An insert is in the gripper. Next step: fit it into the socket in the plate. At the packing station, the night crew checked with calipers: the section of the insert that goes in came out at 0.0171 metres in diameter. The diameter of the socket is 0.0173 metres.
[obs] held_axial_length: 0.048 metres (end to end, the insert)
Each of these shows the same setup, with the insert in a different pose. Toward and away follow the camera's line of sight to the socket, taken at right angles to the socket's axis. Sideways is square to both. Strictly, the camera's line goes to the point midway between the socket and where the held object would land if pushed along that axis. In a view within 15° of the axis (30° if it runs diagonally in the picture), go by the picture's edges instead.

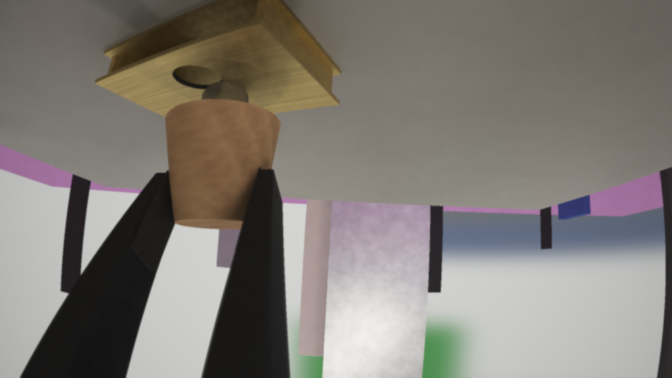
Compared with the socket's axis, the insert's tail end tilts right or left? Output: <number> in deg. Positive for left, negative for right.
-4

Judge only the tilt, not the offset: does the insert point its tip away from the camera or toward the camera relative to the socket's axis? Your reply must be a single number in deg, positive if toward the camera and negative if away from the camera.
-3

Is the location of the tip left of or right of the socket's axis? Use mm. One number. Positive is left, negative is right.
-10.9

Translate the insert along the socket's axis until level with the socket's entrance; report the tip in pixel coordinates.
[226, 89]

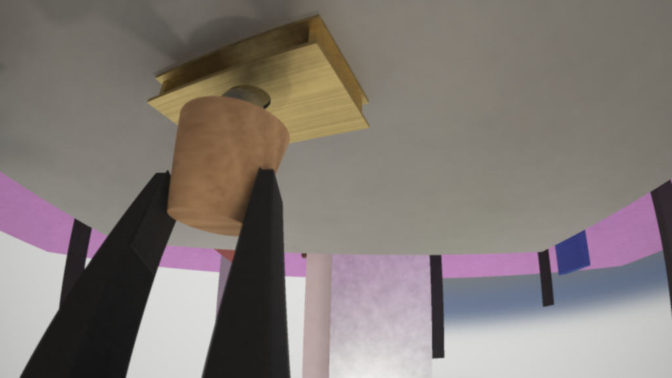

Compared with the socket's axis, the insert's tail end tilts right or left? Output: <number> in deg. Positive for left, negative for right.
6

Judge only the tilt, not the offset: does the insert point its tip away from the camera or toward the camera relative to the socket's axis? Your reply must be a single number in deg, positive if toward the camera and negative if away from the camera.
2

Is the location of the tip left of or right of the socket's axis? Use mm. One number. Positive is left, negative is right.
1.9

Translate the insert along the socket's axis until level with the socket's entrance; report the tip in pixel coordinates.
[245, 89]

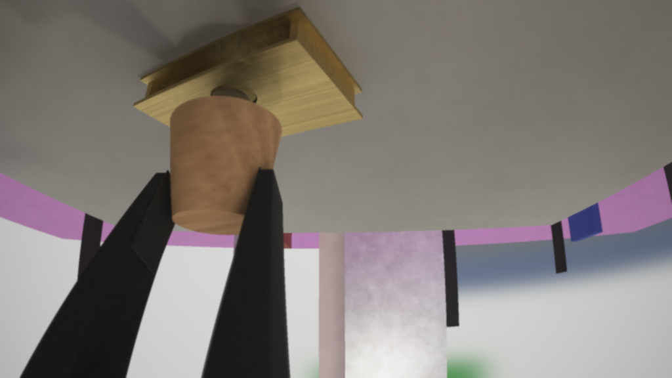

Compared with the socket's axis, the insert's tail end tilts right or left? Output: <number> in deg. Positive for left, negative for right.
0

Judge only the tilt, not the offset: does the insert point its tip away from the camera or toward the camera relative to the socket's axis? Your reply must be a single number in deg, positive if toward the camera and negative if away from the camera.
-4

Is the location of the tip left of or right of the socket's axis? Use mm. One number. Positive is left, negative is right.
1.4

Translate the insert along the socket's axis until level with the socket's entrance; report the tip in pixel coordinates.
[230, 95]

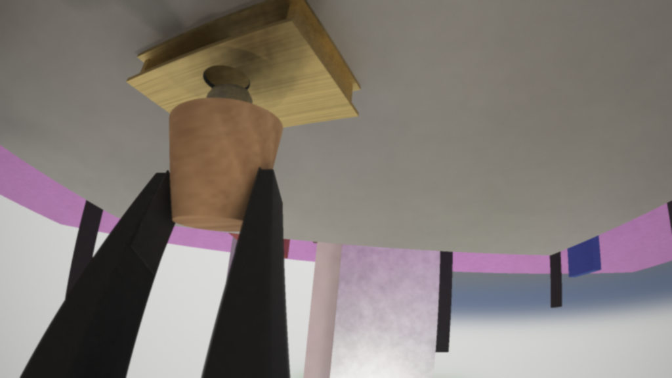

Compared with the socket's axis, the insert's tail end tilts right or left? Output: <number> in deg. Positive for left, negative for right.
-6

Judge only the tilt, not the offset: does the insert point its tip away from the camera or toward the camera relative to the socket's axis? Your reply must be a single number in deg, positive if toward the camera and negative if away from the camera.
2

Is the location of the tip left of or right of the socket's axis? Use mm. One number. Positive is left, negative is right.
-2.8

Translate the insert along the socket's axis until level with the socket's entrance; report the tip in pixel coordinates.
[233, 84]

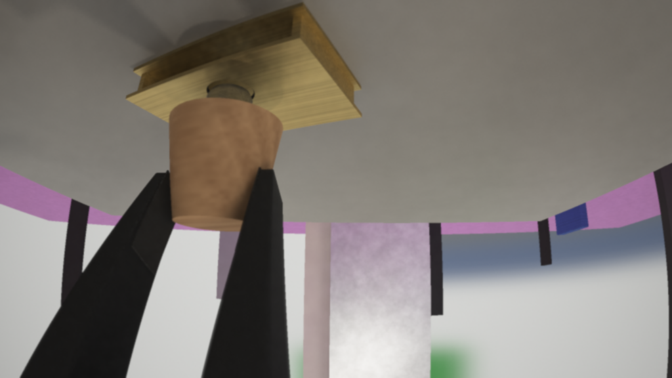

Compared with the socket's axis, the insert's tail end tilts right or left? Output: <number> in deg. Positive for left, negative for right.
0

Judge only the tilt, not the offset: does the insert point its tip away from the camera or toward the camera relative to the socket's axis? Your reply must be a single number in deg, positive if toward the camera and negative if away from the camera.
0

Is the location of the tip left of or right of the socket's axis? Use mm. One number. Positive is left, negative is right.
0.0

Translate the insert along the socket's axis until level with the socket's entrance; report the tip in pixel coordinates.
[230, 92]

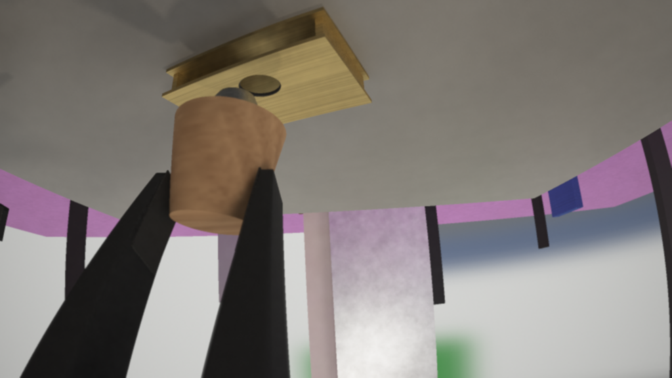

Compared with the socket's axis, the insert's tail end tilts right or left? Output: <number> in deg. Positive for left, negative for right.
8

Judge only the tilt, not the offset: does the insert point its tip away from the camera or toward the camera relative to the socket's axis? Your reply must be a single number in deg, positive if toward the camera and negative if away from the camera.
-4

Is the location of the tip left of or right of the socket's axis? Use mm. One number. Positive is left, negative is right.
9.0

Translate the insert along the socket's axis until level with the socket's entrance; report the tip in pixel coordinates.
[238, 68]

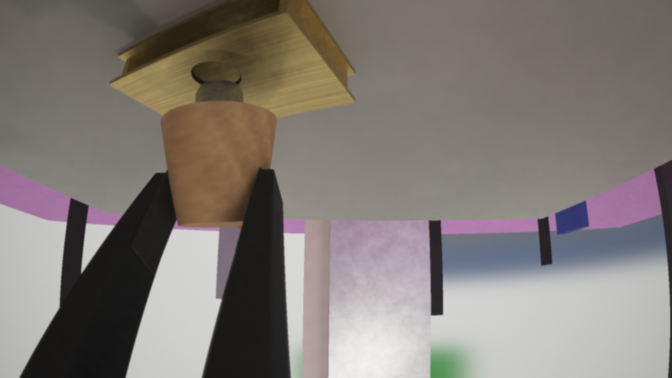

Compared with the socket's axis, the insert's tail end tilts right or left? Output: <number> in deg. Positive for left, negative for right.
-7

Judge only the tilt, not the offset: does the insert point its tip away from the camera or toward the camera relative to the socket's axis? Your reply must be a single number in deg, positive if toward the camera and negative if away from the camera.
5

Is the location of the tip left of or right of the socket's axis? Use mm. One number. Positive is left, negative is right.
-2.0

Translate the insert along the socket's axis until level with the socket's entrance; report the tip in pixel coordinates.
[220, 83]

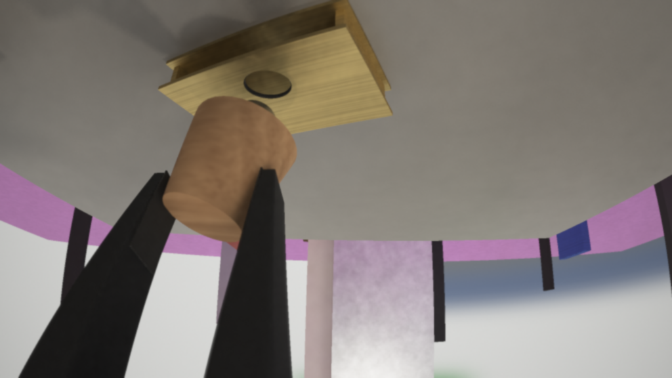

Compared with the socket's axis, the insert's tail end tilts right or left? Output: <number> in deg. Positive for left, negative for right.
17

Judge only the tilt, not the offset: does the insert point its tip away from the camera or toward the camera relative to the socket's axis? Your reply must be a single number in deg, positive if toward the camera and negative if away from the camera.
-10

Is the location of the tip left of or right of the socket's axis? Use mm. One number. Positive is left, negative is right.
2.1

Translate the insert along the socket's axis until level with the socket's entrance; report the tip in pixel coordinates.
[260, 98]
